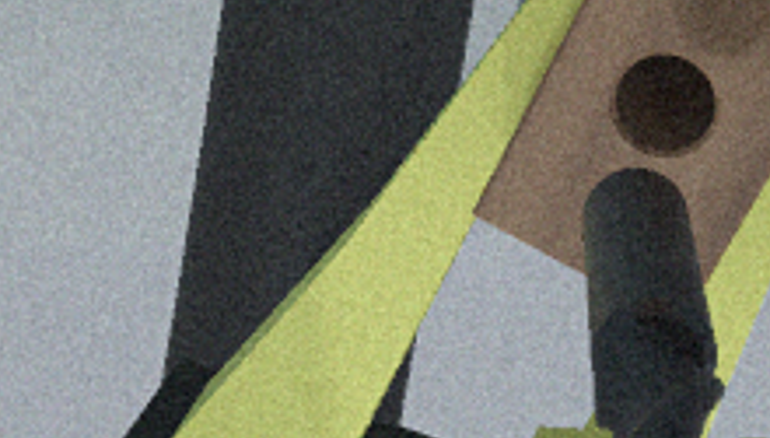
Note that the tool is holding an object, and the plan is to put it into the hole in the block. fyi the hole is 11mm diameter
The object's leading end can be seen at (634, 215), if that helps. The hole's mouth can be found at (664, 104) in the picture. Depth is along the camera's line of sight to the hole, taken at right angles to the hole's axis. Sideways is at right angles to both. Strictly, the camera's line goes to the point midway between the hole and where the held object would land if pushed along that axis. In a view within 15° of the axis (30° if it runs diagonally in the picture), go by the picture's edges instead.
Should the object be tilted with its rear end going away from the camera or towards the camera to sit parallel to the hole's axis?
away
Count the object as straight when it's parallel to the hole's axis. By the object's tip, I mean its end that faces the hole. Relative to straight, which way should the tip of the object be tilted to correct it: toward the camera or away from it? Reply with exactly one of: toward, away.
toward
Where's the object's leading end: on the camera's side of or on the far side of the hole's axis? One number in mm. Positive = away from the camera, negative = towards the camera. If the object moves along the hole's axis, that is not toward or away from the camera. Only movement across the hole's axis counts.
4
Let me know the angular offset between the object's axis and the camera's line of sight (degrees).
19
